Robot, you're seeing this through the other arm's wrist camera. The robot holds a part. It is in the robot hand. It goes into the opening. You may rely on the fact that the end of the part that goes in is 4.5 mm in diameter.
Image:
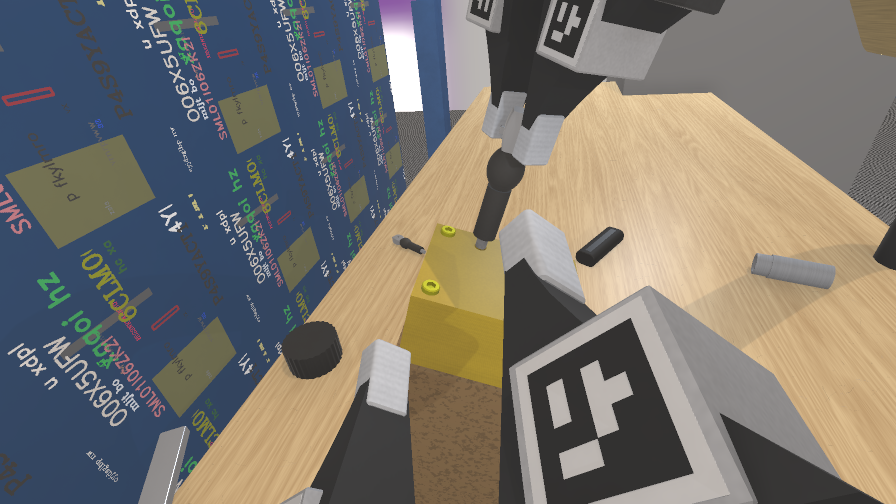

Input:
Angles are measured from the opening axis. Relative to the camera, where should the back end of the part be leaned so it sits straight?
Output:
Toward the camera
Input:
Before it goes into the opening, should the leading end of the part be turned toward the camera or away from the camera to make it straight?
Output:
away
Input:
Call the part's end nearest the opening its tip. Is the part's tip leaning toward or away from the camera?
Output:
It's leaning toward the camera.
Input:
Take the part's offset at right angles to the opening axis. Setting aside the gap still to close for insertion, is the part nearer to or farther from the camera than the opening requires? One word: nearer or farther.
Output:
nearer
